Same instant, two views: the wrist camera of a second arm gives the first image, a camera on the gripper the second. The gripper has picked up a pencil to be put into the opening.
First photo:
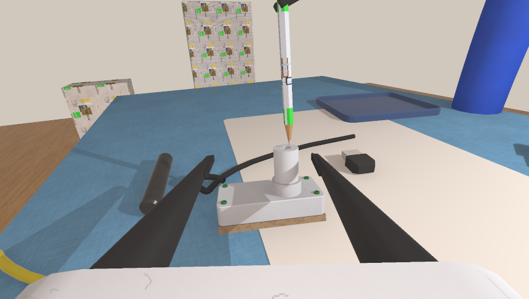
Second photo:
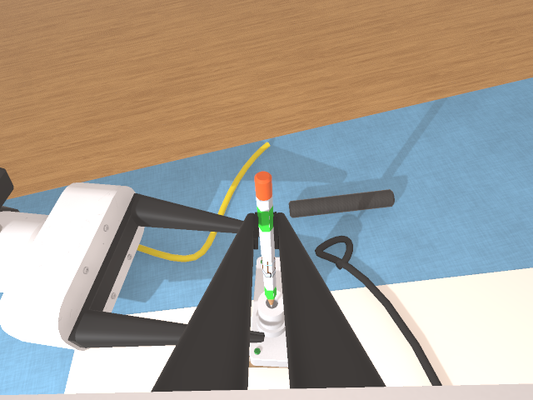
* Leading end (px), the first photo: (289, 145)
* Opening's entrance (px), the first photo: (285, 147)
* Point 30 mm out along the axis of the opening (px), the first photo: (284, 107)
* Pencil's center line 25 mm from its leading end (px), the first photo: (288, 112)
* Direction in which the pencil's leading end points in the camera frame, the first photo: [0.08, 0.94, 0.34]
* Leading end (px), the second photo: (271, 306)
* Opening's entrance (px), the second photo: (271, 302)
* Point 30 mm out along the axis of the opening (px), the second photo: (272, 282)
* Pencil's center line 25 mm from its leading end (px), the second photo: (270, 288)
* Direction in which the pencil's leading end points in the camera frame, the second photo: [0.03, 0.63, 0.77]
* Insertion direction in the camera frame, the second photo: [0.00, 0.60, 0.80]
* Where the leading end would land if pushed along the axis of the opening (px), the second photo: (271, 307)
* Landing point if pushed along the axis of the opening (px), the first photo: (289, 147)
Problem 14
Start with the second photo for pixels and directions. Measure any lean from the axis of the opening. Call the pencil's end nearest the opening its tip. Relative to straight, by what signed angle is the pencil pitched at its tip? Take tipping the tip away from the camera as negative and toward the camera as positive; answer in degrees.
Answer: +2.2°
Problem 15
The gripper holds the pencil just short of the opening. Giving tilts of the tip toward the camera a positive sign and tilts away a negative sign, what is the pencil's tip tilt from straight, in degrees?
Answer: +2.2°
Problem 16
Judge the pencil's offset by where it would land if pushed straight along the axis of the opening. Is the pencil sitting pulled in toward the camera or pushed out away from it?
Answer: Pulled in toward the camera, 3.0 mm.
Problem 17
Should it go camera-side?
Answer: No.
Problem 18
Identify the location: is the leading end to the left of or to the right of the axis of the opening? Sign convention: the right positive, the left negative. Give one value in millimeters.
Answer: -0.2
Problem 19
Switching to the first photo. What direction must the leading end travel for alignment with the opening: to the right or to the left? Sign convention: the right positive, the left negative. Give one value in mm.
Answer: -3.0
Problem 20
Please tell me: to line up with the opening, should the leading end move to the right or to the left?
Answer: Left
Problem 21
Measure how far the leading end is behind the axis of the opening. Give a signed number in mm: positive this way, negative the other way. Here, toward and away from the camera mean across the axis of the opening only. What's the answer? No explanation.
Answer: +0.5
